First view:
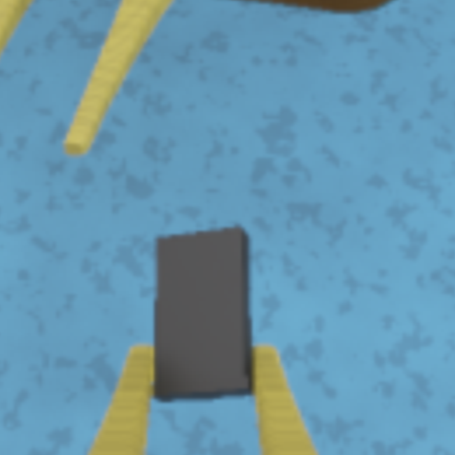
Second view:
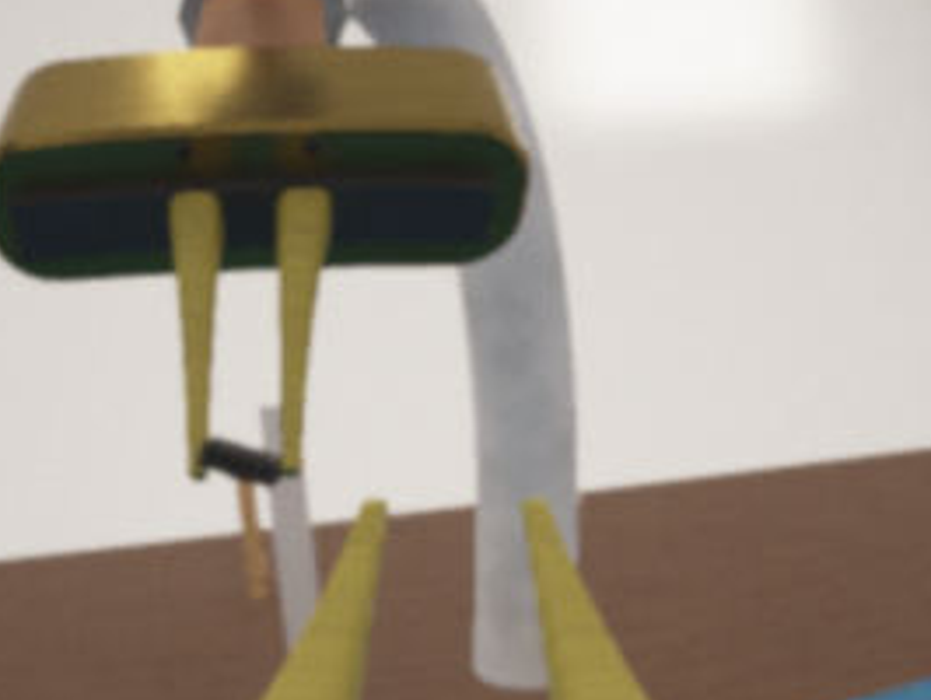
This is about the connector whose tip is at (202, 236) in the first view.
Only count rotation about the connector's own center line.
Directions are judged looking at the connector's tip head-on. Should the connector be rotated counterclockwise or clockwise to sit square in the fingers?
counterclockwise
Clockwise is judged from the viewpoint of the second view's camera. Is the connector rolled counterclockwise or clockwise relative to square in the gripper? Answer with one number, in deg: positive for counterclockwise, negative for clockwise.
-20
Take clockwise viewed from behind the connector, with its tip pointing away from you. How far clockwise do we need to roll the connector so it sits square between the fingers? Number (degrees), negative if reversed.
+20
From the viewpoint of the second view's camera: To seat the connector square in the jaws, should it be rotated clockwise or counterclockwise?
counterclockwise
